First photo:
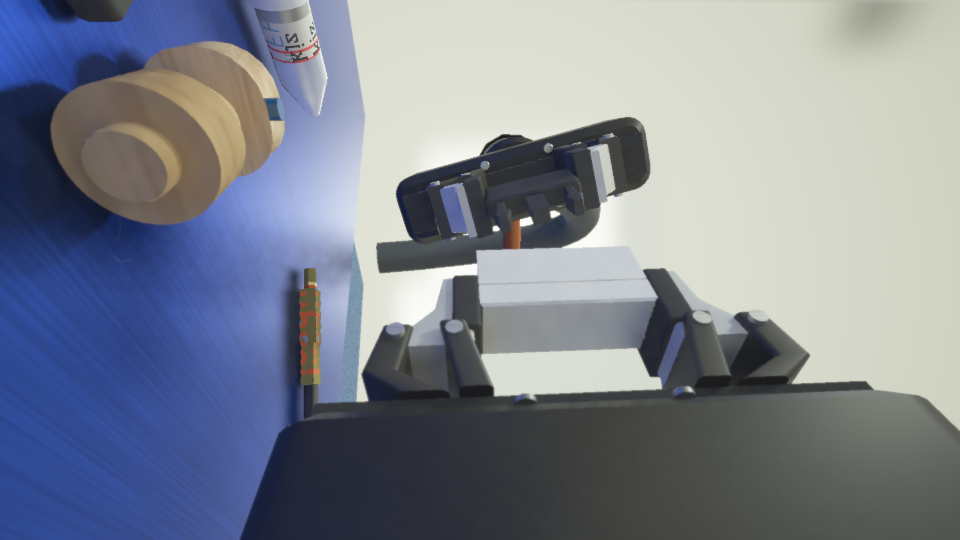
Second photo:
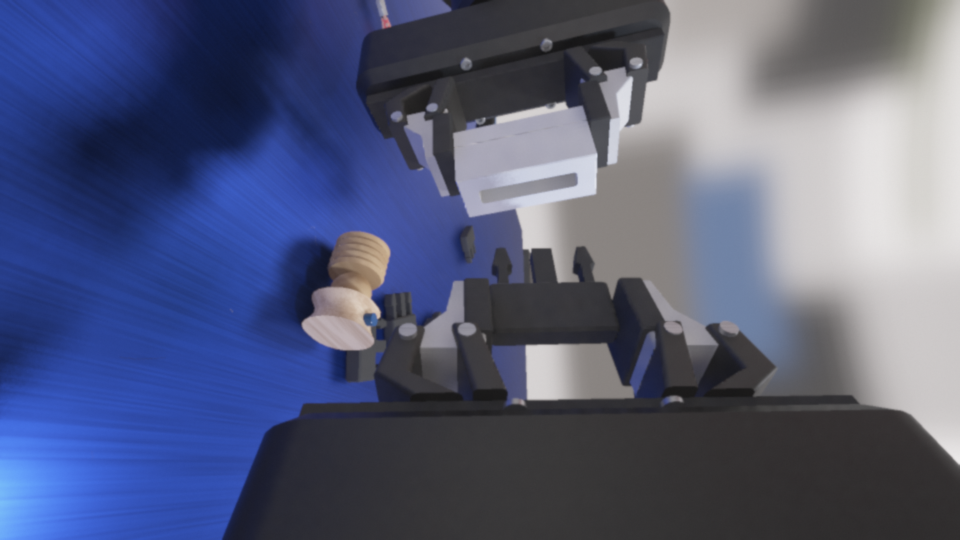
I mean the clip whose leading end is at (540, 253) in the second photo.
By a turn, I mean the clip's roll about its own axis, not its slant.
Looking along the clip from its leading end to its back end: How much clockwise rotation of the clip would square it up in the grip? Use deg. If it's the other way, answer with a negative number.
-2

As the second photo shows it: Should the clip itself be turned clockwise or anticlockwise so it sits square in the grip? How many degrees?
2° clockwise

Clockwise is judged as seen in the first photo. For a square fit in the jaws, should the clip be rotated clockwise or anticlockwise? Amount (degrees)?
2° anticlockwise
